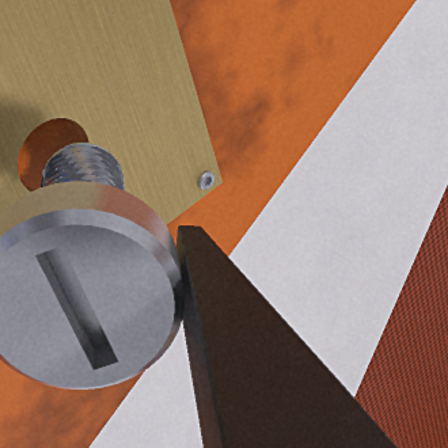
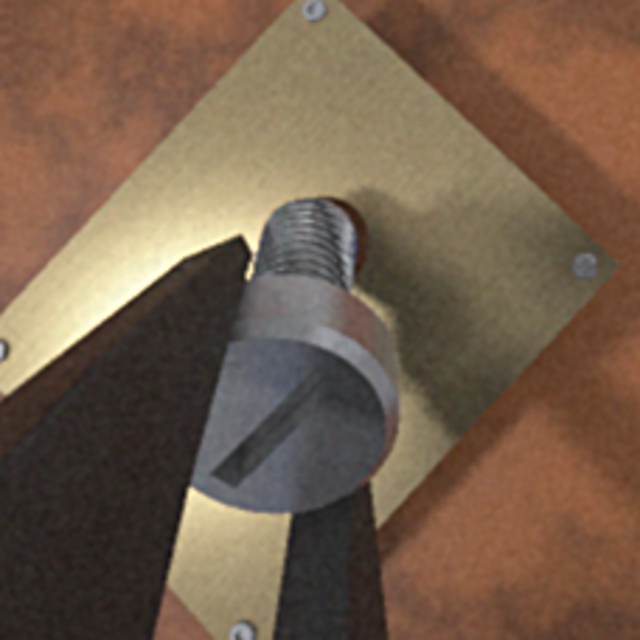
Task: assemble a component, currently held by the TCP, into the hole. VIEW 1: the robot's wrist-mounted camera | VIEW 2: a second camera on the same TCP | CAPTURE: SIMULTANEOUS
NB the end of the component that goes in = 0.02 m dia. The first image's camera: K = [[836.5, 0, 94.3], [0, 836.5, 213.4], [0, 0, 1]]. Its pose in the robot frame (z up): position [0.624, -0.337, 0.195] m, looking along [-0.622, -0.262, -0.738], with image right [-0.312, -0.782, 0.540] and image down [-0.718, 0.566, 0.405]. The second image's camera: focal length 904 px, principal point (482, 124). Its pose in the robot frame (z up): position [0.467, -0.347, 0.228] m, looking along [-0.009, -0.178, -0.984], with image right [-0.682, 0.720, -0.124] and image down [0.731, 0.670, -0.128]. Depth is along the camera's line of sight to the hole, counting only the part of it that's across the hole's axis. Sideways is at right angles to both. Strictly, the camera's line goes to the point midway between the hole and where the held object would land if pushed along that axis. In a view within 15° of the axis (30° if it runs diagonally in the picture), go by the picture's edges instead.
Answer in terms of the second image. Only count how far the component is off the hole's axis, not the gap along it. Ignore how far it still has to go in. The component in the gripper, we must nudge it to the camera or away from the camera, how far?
Away from the camera, 1 mm.
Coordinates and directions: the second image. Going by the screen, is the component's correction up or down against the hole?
The correction is down on the screen.
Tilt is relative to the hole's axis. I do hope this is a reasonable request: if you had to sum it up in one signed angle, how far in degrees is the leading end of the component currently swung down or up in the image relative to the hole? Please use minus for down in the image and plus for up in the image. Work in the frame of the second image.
+31°
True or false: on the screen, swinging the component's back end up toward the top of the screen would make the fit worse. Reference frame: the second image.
False
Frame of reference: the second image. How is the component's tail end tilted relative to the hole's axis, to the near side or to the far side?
near side
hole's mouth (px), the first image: (54, 157)
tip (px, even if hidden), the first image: (83, 179)
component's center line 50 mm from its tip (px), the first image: (79, 289)
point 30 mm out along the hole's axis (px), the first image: (122, 205)
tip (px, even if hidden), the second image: (309, 237)
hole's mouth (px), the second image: (324, 242)
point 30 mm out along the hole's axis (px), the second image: (277, 242)
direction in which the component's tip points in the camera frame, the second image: [-0.08, -0.40, 0.91]
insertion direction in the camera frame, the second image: [0.12, 0.13, 0.98]
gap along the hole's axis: 12 mm
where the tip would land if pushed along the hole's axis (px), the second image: (326, 237)
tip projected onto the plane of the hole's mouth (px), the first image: (56, 160)
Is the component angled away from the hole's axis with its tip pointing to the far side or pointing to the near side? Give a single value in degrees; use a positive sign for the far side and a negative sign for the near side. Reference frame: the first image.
27
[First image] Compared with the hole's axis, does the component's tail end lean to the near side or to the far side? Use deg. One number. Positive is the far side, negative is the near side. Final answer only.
-27
